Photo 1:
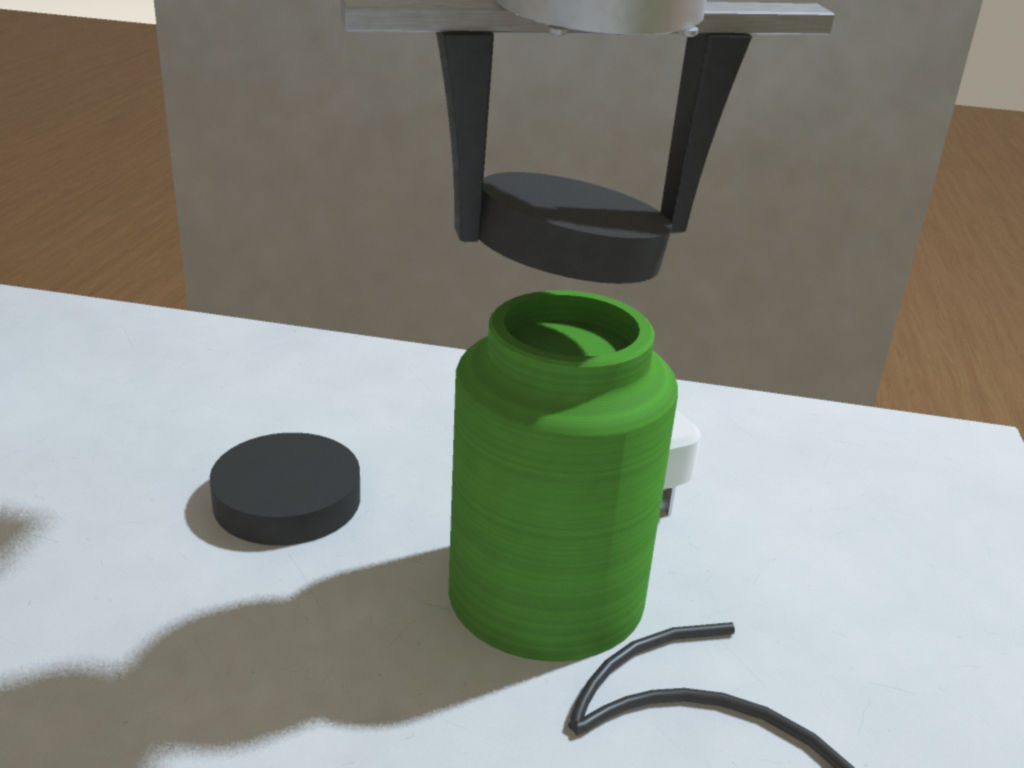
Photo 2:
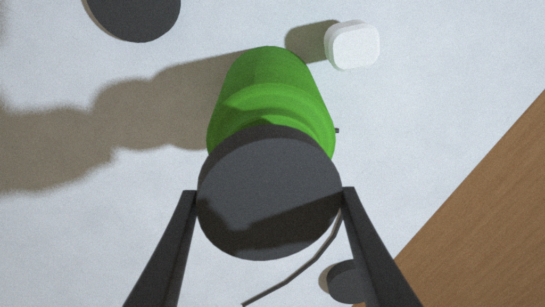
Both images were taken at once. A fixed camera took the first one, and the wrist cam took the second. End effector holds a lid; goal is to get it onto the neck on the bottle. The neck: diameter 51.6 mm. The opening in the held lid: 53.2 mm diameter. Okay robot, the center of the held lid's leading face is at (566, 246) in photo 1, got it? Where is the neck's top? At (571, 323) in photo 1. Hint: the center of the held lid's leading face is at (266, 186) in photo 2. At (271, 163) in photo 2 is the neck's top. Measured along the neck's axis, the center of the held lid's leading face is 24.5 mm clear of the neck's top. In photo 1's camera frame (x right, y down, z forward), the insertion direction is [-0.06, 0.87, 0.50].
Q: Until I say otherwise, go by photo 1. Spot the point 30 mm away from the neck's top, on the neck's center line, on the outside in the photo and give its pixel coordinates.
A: (580, 233)
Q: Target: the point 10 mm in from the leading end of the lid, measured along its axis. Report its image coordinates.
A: (573, 214)
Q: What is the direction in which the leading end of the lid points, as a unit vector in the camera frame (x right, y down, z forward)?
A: [-0.21, 0.88, 0.42]
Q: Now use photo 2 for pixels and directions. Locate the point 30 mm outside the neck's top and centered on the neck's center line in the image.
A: (273, 201)
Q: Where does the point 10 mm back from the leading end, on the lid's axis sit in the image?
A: (270, 200)
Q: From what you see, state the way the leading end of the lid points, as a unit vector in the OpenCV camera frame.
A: [-0.19, -0.45, 0.87]
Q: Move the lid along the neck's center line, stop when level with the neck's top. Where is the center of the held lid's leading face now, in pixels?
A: (266, 157)
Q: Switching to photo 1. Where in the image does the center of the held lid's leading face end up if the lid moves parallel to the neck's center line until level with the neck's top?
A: (559, 319)
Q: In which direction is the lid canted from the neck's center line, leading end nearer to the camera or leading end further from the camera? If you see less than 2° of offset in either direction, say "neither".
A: Nearer
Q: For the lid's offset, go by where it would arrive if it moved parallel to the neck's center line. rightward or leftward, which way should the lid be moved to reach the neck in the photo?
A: rightward
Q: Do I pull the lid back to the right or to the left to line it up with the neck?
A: right
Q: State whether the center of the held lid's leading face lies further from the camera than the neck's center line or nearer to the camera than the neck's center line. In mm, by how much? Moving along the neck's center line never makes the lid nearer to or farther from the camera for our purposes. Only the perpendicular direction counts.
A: Further, 2 mm
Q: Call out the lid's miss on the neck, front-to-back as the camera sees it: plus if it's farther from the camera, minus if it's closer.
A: +2 mm
